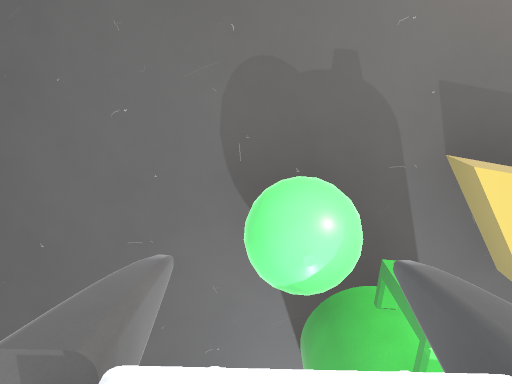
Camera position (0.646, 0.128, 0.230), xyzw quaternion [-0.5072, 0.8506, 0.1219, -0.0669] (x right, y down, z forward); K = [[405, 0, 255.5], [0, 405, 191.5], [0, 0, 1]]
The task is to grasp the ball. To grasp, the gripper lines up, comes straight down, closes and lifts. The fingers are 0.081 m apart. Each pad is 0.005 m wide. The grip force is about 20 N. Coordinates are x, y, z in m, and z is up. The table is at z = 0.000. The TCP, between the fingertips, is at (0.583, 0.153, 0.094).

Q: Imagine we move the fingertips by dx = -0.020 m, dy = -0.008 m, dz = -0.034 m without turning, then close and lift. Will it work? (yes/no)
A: no

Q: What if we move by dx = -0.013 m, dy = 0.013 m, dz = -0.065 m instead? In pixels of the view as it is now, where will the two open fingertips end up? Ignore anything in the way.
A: (190, 238) and (341, 241)

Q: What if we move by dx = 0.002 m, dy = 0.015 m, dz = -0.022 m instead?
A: (151, 251) and (342, 256)

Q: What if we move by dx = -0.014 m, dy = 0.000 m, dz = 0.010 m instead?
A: (188, 305) and (417, 310)
